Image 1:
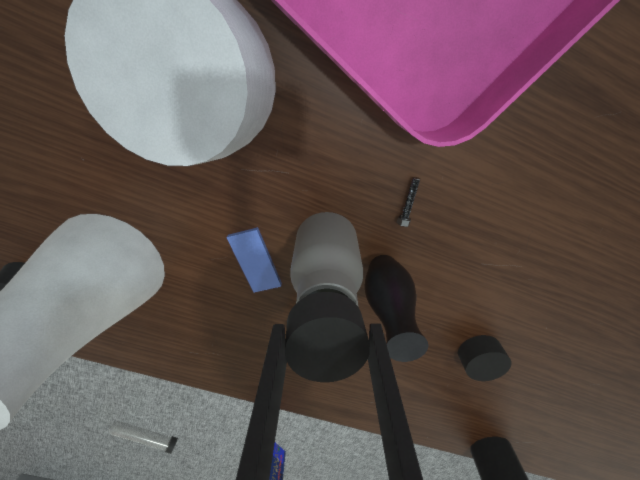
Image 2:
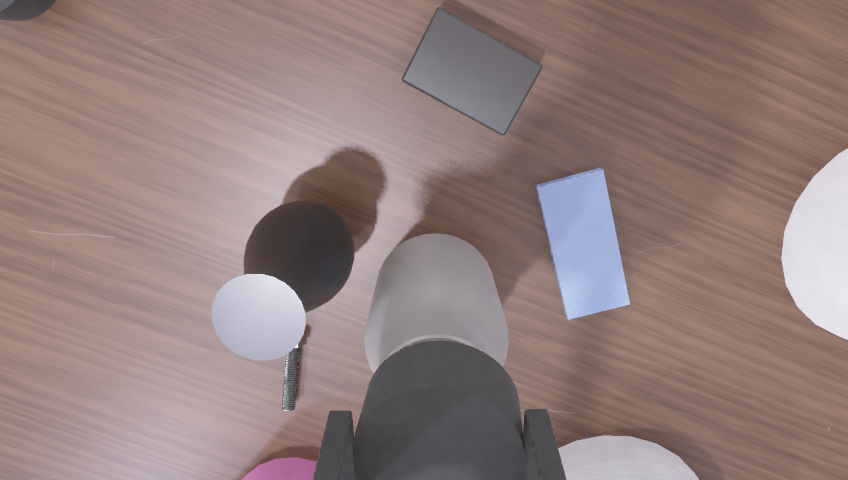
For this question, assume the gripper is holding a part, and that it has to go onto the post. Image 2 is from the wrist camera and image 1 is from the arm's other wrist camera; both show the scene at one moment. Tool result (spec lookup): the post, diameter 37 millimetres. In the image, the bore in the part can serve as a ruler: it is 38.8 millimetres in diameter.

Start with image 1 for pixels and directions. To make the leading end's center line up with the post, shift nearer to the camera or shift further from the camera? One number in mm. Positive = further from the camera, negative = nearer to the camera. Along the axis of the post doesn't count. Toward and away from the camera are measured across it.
-2
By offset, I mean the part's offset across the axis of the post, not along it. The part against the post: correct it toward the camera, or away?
toward the camera
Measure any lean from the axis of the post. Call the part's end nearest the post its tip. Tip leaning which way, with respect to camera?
Away from the camera.
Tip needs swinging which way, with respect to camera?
Toward the camera.
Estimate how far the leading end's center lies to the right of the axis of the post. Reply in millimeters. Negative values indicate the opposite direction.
-1
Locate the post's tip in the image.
[326, 309]
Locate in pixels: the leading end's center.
[324, 323]
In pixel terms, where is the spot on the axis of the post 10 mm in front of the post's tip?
[327, 321]
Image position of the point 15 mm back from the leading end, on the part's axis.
[326, 342]
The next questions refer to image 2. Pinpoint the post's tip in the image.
[437, 392]
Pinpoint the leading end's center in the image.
[442, 406]
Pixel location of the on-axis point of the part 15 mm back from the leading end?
[439, 443]
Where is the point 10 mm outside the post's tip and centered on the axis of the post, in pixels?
[437, 411]
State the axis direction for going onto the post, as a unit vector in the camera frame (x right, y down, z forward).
[0.01, -0.28, 0.96]
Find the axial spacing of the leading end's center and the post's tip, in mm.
10
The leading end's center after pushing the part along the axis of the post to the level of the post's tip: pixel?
[441, 388]
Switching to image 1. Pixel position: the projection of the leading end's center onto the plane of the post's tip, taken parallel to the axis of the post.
[324, 311]
